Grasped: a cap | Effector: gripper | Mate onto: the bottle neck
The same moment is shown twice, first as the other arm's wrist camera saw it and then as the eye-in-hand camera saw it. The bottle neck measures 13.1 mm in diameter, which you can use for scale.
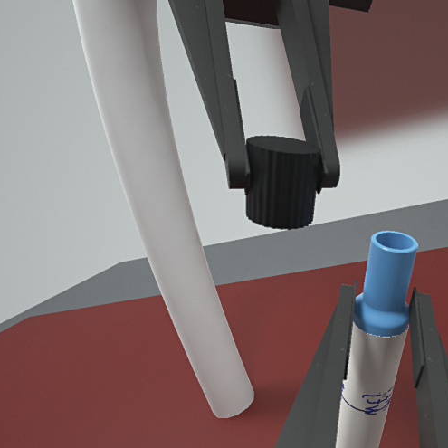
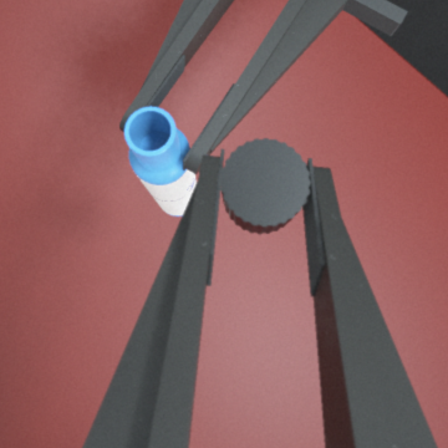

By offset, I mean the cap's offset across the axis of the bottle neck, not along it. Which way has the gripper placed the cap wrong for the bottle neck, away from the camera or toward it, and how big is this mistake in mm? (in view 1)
Away from the camera, 2.6 mm.
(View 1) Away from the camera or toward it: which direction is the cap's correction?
Toward the camera.
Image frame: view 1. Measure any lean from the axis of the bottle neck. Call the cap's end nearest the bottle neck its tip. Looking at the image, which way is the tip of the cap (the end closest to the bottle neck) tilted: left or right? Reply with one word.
left
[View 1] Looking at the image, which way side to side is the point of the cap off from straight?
Left
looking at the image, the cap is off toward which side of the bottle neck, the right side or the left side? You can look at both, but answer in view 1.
the left side
